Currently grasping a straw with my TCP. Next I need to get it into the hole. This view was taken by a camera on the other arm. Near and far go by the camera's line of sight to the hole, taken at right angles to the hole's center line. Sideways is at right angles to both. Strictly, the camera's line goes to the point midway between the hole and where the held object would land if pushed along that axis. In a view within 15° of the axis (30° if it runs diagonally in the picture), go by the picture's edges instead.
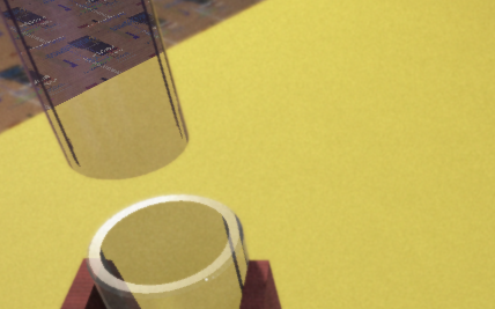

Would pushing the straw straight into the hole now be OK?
Yes. It's lined up and straight, so slide it straight in.
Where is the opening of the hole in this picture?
(165, 239)
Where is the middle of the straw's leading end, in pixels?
(128, 144)
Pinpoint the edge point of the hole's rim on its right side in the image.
(226, 222)
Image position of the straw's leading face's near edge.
(140, 176)
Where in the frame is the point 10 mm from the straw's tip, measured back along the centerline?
(89, 35)
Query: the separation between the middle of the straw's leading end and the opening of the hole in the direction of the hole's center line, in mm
11
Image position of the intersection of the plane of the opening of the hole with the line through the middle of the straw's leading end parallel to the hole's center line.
(161, 236)
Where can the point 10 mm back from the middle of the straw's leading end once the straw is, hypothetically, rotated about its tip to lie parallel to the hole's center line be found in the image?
(89, 35)
